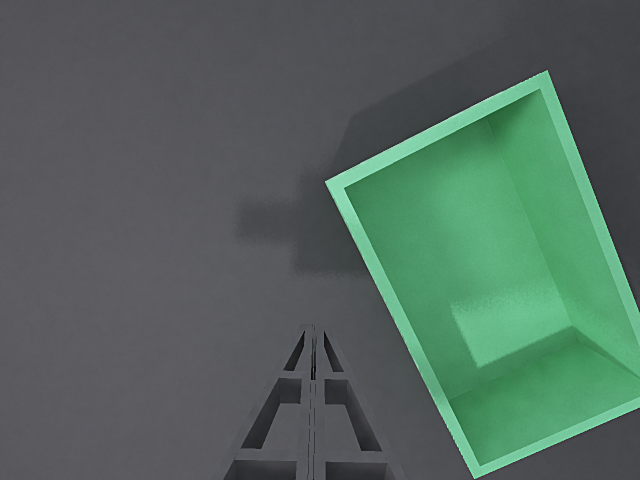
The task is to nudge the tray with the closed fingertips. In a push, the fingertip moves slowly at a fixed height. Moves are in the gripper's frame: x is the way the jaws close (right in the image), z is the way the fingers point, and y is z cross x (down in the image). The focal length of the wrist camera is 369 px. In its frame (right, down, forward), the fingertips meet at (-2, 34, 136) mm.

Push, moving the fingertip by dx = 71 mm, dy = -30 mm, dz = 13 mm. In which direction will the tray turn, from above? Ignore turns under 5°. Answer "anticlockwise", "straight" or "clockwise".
clockwise

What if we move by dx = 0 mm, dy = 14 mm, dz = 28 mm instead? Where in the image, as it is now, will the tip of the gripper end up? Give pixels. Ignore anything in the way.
(315, 307)

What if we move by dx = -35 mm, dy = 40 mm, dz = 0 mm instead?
(231, 394)
